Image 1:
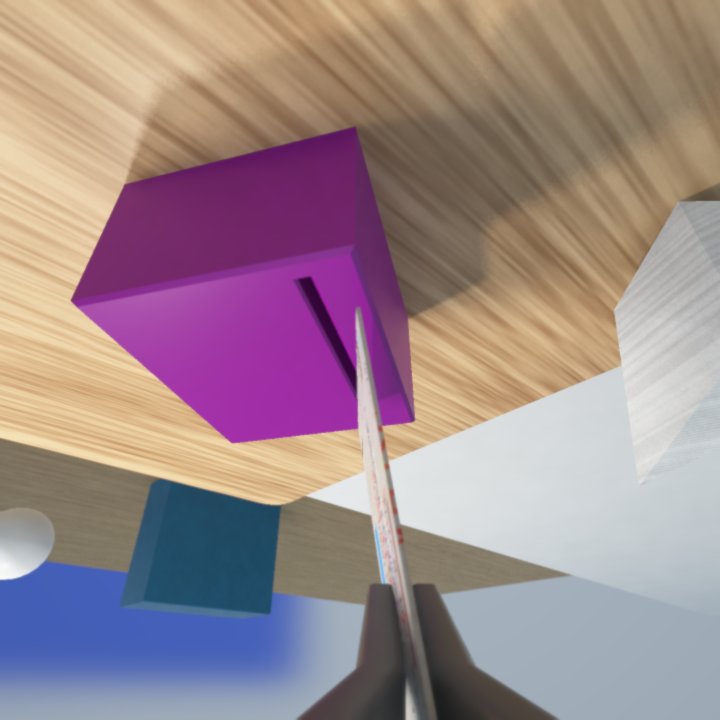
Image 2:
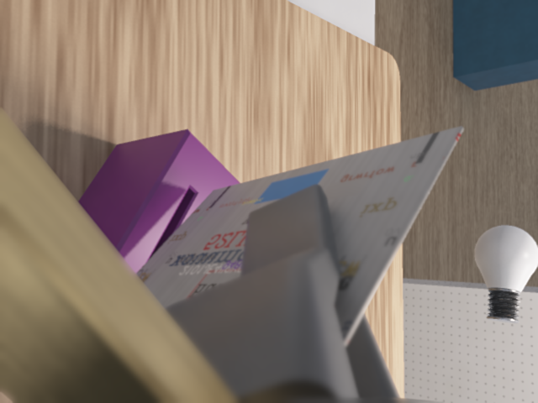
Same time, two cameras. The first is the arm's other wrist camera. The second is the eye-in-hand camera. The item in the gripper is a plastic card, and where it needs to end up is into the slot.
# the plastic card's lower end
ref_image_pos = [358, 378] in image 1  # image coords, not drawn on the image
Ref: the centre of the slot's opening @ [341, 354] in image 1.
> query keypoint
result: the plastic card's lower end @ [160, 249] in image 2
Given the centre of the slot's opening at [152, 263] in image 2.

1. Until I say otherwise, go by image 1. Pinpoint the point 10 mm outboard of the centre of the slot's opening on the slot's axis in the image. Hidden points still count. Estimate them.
[340, 387]
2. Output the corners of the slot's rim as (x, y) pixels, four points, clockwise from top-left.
[297, 281], [310, 278], [371, 405], [362, 406]
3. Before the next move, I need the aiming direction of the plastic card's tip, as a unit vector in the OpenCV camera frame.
[-0.14, -0.80, 0.58]
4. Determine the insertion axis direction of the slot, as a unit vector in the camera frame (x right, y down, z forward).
[0.00, -0.83, 0.56]
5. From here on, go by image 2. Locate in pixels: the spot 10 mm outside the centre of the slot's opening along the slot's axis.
[172, 265]
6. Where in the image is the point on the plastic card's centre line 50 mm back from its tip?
[272, 235]
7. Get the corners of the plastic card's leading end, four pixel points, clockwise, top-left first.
[210, 192], [212, 195], [99, 317], [97, 315]
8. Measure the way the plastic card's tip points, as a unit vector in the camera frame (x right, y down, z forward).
[-0.65, 0.13, 0.75]
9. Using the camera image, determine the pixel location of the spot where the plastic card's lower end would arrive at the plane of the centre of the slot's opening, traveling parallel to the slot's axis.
[147, 248]
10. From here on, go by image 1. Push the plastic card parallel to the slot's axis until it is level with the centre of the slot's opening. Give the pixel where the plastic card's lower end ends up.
[359, 358]
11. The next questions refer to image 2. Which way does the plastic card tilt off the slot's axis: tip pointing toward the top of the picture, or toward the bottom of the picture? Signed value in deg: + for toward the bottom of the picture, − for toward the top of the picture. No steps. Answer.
4
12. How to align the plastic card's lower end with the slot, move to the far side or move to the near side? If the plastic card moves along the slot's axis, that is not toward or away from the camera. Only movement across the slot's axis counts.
far side
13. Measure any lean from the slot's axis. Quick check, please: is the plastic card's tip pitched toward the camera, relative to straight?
No
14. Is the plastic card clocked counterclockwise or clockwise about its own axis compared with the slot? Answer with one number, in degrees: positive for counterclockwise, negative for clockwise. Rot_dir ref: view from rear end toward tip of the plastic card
-14
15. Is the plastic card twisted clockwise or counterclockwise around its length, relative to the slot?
clockwise
